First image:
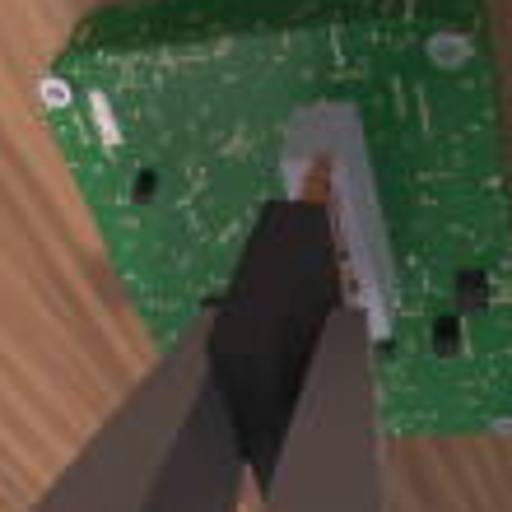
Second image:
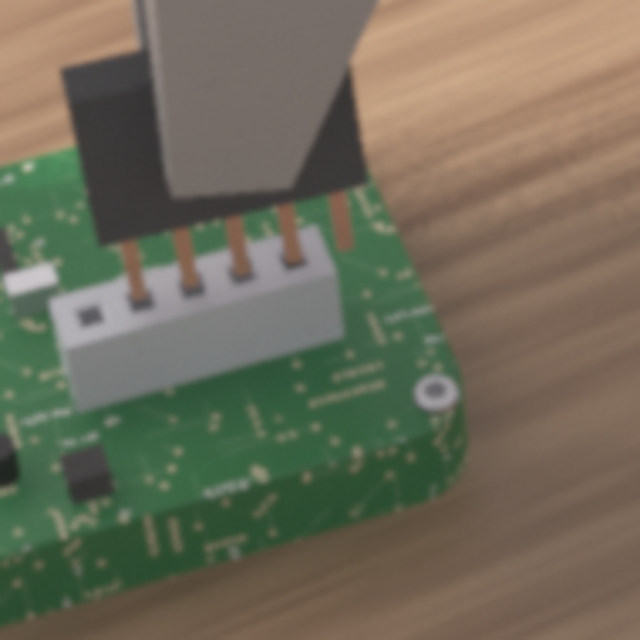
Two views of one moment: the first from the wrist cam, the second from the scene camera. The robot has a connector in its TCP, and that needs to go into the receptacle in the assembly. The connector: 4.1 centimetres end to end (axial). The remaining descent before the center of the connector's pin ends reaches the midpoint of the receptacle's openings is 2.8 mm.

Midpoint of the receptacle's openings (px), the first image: (338, 256)
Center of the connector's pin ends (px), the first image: (338, 234)
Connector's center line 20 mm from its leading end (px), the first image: (306, 328)
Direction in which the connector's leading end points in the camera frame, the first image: [0.13, -0.73, 0.67]
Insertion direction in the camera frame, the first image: [0.01, -0.72, 0.69]
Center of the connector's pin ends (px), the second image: (242, 269)
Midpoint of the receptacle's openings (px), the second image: (192, 286)
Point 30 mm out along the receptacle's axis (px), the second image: (169, 145)
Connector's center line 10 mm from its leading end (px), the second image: (232, 218)
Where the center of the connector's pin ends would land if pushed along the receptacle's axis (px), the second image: (243, 282)
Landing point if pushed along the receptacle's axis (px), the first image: (341, 222)

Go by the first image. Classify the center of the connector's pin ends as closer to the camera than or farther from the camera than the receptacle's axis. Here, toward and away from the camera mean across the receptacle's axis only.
Closer

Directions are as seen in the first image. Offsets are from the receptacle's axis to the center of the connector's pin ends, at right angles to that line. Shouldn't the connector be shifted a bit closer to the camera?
No

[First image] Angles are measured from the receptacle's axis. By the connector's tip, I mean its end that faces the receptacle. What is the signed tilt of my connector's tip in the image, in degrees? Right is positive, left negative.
6°

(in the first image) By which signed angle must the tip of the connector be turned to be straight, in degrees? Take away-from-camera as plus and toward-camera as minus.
+3°

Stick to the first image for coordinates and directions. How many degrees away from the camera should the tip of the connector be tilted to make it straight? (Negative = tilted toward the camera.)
3°

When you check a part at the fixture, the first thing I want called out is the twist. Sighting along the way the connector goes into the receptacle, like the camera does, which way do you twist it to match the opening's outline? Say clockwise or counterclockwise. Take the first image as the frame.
counterclockwise

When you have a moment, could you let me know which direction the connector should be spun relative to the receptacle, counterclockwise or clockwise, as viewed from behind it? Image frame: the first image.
Counterclockwise
